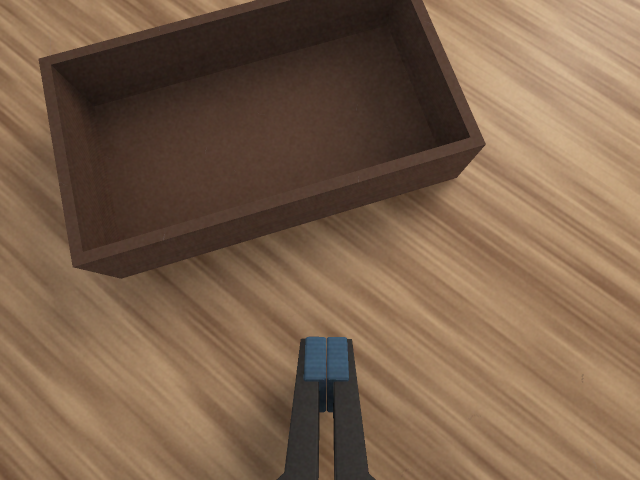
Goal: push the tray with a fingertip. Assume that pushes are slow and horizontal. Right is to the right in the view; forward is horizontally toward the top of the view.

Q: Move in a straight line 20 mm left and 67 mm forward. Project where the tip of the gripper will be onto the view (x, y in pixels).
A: (275, 175)

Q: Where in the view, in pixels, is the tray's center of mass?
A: (262, 128)

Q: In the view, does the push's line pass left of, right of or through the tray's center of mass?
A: Through it

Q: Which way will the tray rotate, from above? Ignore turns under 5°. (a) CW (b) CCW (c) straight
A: c
